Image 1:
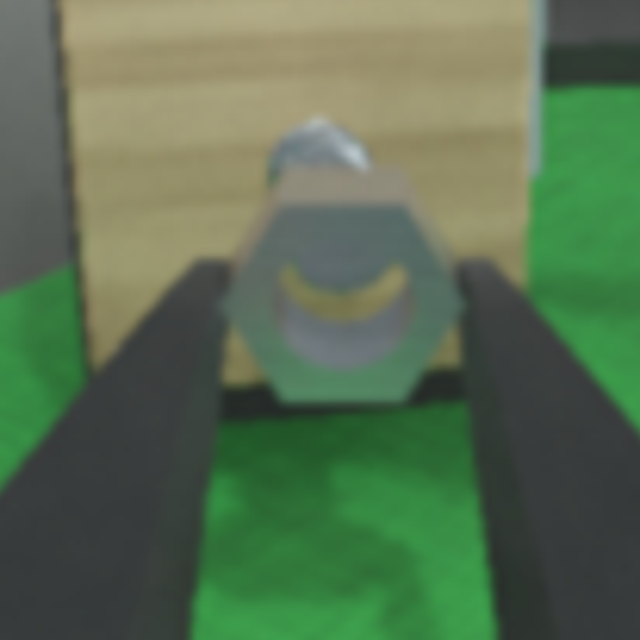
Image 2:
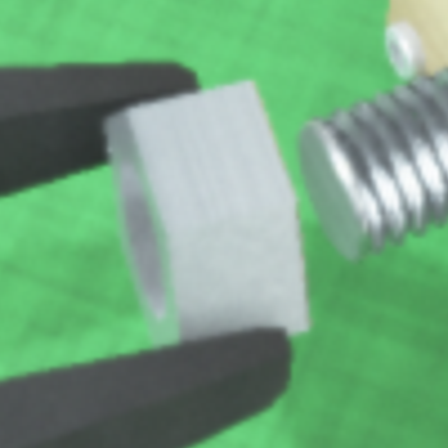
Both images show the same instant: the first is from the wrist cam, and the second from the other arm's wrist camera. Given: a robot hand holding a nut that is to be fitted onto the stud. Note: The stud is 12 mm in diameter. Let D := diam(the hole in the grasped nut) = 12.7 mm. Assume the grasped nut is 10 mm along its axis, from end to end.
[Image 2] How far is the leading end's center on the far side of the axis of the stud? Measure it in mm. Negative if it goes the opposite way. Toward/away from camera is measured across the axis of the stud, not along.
0.5
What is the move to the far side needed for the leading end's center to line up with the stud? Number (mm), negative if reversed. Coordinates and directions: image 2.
-0.5
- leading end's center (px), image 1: [343, 261]
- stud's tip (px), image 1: [345, 241]
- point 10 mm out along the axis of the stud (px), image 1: [361, 282]
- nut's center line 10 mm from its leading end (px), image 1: [343, 304]
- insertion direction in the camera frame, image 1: [-0.13, -0.36, 0.92]
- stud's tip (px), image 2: [327, 193]
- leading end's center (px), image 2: [268, 206]
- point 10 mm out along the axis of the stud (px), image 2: [212, 240]
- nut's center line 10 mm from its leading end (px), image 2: [145, 237]
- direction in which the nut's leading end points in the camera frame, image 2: [0.94, -0.18, 0.29]
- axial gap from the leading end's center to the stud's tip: 4.7 mm
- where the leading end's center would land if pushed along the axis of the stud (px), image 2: [322, 184]
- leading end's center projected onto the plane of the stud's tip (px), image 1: [336, 242]
